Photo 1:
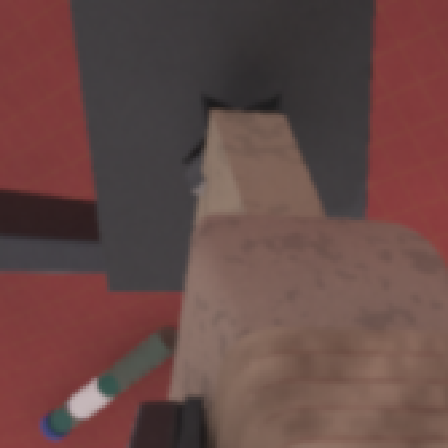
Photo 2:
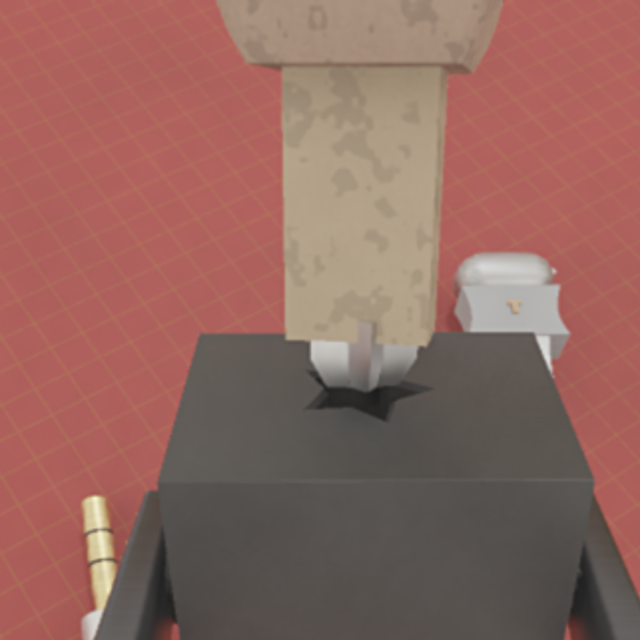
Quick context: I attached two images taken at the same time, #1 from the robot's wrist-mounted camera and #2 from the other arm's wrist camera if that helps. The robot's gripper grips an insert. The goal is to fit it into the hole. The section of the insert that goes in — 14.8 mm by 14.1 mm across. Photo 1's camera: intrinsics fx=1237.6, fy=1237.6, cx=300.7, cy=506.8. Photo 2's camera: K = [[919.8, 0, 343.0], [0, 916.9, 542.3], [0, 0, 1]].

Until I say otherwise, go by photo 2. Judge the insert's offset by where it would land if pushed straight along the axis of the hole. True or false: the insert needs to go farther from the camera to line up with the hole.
True
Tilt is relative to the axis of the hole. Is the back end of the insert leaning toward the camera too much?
No
